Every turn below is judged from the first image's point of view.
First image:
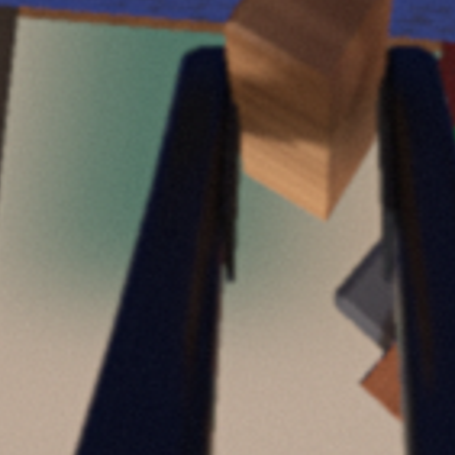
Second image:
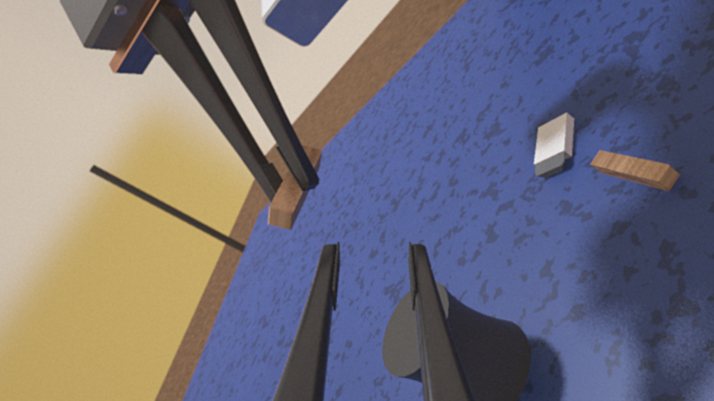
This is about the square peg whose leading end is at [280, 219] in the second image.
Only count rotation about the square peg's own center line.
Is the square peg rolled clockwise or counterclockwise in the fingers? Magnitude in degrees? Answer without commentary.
Clockwise, 31°

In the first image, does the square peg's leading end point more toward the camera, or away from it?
Away
